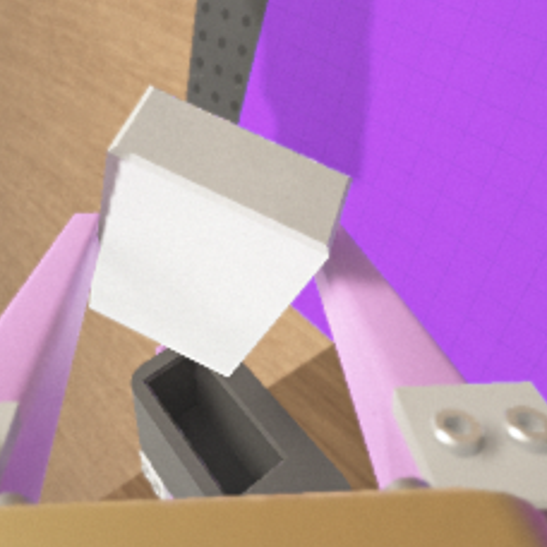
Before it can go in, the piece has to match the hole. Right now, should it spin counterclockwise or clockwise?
clockwise
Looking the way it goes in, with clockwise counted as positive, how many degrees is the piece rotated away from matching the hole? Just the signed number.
-32
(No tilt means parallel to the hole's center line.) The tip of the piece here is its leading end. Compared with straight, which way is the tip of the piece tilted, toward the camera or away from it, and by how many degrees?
Away from the camera, 20°
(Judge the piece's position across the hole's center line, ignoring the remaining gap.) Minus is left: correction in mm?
10.1 mm
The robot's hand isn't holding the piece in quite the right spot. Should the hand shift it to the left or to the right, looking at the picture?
It should shift it to the right.
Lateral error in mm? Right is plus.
-10.1 mm
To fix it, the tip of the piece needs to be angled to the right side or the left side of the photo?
It needs to be angled to the right side.
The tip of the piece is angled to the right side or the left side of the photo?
It is angled to the left side.
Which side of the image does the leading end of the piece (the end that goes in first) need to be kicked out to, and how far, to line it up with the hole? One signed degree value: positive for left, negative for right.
-10°
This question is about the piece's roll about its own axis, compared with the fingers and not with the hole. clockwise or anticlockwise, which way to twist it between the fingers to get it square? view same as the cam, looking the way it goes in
anticlockwise
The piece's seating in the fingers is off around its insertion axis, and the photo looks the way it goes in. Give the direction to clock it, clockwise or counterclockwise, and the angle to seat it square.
counterclockwise, 25°
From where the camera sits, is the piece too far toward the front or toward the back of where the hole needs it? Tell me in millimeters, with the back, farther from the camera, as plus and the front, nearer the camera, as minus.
+10.5 mm
